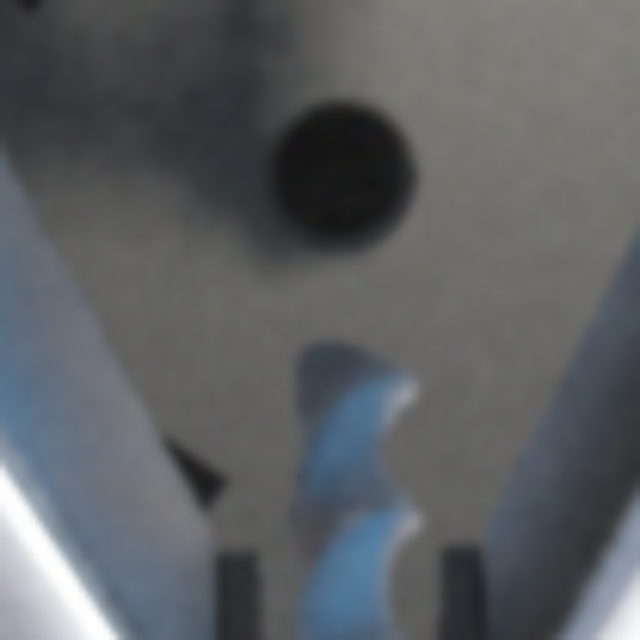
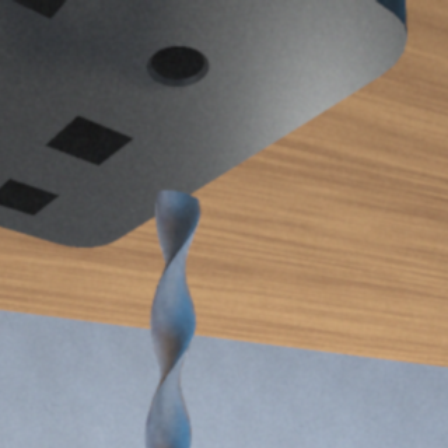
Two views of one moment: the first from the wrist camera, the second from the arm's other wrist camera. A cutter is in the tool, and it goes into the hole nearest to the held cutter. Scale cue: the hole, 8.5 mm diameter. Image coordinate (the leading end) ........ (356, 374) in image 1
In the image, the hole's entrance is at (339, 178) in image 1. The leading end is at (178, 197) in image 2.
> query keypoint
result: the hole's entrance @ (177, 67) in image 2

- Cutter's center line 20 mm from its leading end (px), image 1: (356, 510)
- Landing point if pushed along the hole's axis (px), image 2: (178, 88)
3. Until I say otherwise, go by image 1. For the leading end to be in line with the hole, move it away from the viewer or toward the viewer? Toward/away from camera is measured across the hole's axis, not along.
Toward
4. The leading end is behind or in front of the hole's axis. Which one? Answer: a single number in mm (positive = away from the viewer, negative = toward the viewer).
5.3
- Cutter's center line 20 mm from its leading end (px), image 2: (173, 314)
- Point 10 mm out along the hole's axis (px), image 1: (345, 233)
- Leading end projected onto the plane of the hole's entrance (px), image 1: (343, 259)
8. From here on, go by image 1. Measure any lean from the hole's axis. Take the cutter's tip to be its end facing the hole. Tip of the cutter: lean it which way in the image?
Left
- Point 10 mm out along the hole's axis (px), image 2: (177, 125)
